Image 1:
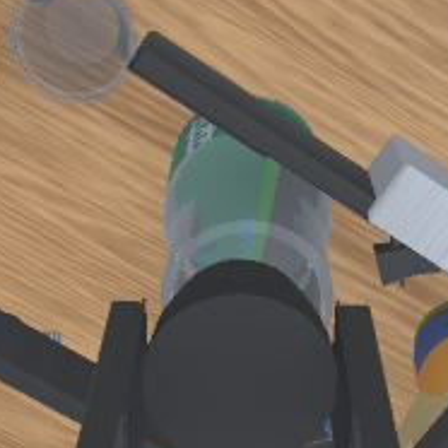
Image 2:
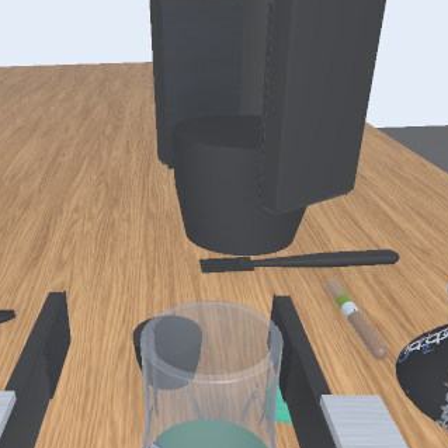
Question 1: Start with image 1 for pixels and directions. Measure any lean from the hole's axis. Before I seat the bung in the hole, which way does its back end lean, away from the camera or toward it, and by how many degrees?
Toward the camera, by 2.2 degrees.
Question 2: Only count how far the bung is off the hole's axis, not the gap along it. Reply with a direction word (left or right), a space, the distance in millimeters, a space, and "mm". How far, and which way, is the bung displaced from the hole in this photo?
left 1.5 mm
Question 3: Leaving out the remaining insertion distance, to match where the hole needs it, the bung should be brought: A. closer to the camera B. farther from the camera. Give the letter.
B
